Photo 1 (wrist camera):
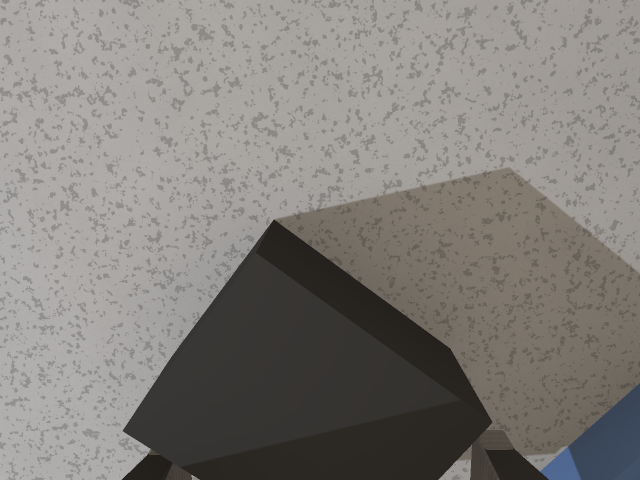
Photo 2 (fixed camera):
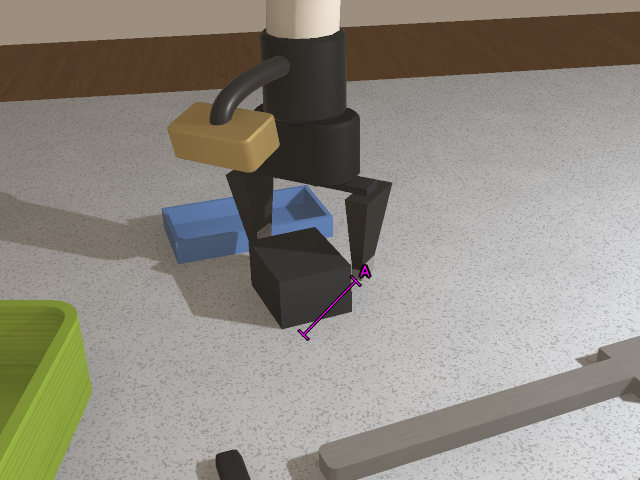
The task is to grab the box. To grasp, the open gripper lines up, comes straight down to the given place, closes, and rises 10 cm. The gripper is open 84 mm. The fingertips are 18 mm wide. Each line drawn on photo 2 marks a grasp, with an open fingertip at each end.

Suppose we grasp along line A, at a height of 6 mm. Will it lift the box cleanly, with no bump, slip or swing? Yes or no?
No
